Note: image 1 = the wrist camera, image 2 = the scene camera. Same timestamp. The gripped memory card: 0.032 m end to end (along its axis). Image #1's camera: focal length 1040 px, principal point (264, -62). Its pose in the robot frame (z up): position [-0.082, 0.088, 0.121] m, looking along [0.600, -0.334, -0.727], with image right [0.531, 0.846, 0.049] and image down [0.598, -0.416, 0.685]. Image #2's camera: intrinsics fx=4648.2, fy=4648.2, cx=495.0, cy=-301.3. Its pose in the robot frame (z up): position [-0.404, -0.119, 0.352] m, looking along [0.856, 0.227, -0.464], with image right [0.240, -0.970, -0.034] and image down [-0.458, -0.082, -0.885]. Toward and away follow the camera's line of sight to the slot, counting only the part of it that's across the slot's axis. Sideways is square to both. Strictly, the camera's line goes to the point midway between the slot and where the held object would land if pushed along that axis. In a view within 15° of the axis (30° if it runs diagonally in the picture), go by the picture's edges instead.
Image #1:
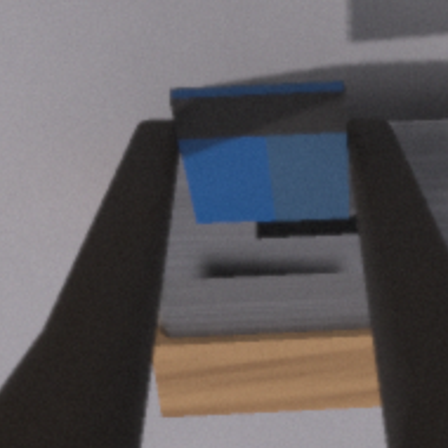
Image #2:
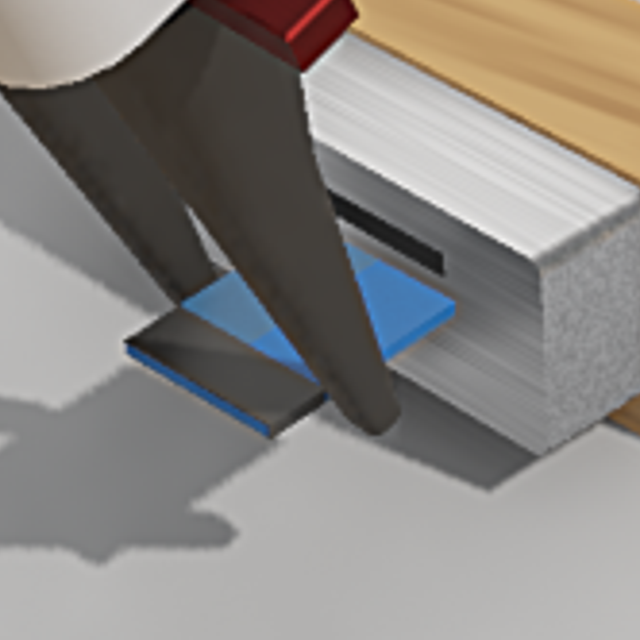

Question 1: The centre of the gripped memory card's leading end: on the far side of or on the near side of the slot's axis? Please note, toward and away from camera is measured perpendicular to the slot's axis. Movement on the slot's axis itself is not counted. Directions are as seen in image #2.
Near side
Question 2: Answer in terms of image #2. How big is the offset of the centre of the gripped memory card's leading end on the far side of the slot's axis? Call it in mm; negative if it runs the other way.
-9
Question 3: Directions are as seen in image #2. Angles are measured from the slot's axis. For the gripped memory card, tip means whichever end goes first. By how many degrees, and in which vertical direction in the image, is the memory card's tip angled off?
3° up
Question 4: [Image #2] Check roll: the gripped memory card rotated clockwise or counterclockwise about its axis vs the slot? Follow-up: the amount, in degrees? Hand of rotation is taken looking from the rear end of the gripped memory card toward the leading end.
Clockwise, 3°
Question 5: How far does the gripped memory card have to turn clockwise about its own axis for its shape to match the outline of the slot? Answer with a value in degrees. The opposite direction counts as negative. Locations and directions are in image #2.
-3
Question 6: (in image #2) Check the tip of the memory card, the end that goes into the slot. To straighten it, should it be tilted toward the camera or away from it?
Toward the camera
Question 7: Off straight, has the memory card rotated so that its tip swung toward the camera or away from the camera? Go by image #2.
Away from the camera
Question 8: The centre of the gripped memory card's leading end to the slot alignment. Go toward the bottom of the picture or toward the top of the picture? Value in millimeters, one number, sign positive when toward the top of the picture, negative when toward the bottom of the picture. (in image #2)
5
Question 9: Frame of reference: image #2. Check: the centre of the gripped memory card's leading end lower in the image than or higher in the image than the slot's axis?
Lower
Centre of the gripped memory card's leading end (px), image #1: (272, 215)
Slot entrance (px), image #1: (333, 225)
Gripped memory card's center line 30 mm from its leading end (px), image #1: (257, 98)
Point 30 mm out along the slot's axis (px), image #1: (342, 114)
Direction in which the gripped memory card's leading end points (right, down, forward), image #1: [0.07, 0.72, 0.69]
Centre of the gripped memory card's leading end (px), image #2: (382, 267)
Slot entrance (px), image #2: (373, 225)
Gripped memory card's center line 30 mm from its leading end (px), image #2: (207, 382)
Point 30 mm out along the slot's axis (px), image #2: (188, 329)
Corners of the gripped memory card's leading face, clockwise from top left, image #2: (310, 221), (456, 301), (456, 315), (311, 235)
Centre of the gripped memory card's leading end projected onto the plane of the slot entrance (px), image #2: (428, 241)
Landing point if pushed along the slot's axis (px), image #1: (272, 241)
